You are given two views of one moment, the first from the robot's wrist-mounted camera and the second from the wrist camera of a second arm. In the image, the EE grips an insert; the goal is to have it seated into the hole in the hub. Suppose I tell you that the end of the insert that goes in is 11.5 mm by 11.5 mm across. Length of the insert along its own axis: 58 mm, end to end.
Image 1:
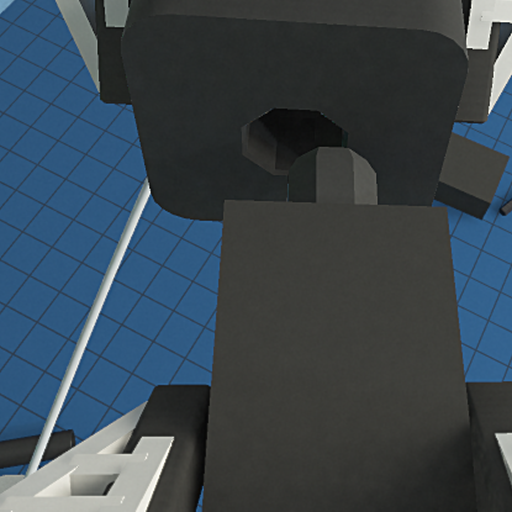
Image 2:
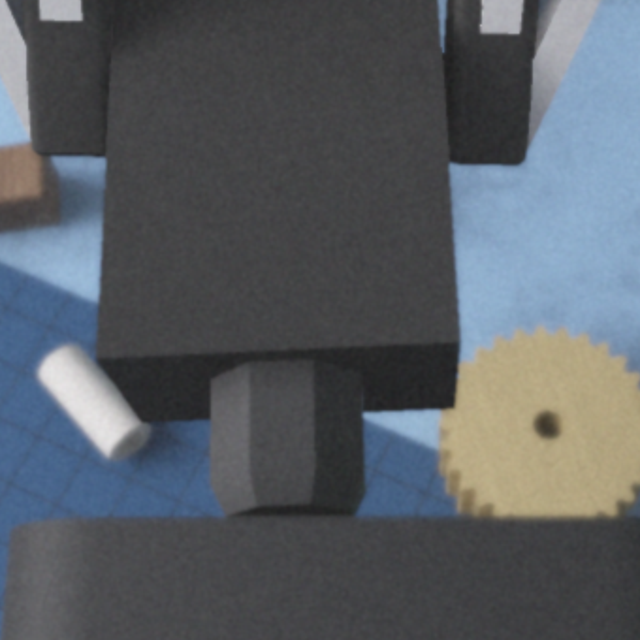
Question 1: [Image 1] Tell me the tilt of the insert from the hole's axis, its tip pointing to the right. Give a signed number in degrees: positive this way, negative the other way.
-2
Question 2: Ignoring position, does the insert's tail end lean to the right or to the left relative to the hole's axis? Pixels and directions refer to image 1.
Right
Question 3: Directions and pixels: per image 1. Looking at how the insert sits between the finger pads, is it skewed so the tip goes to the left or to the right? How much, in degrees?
1 degree left
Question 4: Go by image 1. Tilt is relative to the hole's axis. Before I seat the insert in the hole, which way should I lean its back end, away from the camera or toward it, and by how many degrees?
Toward the camera, by 4 degrees.
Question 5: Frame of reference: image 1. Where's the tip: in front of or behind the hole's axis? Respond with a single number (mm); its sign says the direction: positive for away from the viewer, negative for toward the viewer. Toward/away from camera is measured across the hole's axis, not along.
+0.3
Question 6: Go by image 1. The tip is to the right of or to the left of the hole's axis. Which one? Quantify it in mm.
5.1 mm right
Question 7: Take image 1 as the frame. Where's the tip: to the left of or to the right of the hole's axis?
Right
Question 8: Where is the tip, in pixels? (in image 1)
[330, 167]
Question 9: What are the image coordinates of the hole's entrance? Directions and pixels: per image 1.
[294, 144]
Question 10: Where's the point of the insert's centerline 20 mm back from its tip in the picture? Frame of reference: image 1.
[332, 303]
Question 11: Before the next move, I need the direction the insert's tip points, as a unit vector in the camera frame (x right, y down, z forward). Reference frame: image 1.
[-0.03, -0.84, 0.55]
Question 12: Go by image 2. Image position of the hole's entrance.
[357, 565]
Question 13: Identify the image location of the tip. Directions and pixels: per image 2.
[290, 519]
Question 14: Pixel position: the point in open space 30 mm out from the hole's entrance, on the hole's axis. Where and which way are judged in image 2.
[358, 194]
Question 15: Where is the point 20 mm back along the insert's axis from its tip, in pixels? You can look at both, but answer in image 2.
[287, 277]
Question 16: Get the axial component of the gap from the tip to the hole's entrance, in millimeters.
3.4
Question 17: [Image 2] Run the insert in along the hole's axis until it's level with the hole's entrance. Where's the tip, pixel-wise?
[289, 565]
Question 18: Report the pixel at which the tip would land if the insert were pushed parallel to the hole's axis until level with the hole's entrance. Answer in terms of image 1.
[331, 147]
